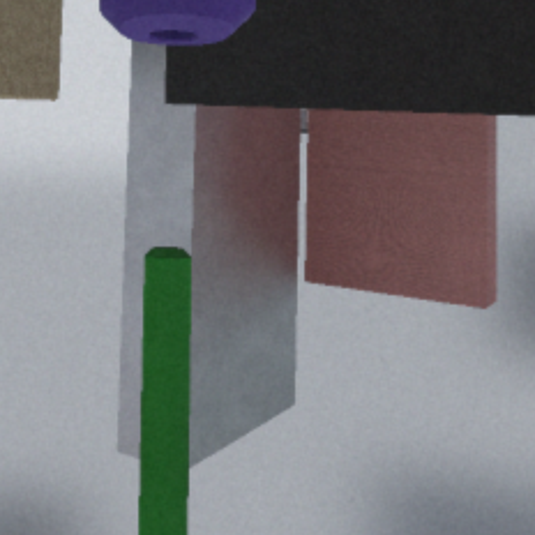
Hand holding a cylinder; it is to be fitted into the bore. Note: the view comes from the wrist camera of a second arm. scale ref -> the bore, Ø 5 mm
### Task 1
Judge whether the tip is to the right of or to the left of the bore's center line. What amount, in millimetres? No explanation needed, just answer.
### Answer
0.0 mm
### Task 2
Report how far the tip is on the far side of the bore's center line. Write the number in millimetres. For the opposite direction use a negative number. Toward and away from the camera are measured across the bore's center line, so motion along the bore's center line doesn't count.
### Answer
0.0
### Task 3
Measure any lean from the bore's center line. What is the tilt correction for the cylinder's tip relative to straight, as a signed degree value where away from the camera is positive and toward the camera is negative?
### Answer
+4°
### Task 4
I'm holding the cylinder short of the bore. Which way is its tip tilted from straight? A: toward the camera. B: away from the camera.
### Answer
A
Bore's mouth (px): (172, 36)
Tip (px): (168, 248)
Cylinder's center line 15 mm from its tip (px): (165, 406)
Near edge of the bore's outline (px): (172, 30)
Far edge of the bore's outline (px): (172, 41)
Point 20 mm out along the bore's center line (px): (168, 232)
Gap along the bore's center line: 21.5 mm
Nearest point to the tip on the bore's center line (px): (168, 248)
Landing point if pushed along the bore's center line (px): (172, 36)
